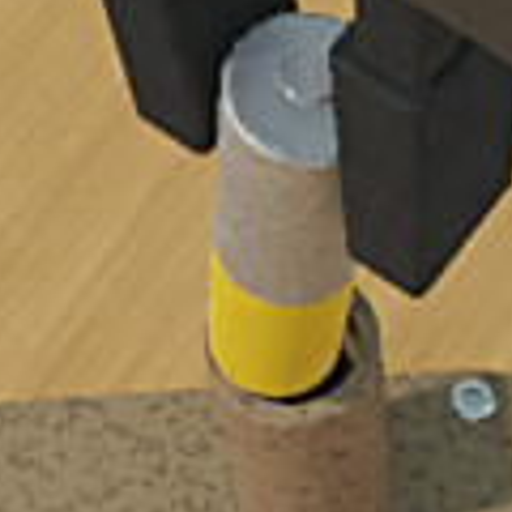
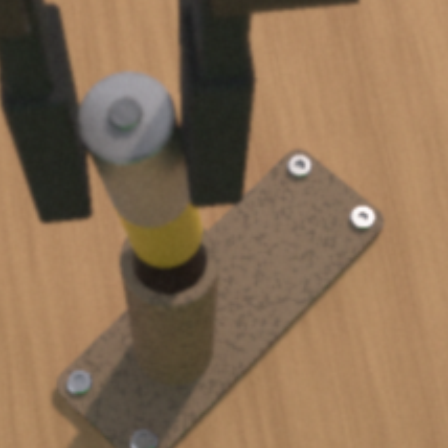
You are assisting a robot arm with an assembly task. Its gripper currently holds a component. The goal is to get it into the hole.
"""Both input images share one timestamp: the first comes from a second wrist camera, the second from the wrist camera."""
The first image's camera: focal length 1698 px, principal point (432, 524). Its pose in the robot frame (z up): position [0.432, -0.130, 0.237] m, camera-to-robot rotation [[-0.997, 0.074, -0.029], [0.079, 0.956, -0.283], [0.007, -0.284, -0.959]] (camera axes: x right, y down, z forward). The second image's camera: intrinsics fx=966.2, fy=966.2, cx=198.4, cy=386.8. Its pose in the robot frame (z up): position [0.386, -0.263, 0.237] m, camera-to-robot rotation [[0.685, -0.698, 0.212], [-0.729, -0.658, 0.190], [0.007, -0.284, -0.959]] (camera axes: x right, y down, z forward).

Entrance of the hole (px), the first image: (292, 342)
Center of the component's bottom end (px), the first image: (274, 336)
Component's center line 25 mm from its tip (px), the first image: (289, 229)
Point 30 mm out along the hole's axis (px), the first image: (269, 221)
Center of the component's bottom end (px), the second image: (166, 232)
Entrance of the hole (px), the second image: (169, 259)
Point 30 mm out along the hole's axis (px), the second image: (165, 187)
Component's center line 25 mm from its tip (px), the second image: (149, 182)
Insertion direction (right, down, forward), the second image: [-0.01, 0.28, 0.96]
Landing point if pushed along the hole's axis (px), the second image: (167, 247)
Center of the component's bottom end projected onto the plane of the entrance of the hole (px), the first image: (279, 361)

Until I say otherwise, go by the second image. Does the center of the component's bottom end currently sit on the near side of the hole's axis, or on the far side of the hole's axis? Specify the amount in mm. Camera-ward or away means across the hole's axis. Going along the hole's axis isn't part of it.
Far side, 2.7 mm

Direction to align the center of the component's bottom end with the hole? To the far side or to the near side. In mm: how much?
Near side, 2.7 mm

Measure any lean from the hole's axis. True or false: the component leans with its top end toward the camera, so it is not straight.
True

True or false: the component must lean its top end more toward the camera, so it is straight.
False

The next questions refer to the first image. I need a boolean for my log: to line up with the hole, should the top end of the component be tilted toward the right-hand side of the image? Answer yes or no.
no

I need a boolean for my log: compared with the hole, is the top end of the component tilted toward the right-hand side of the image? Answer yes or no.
yes
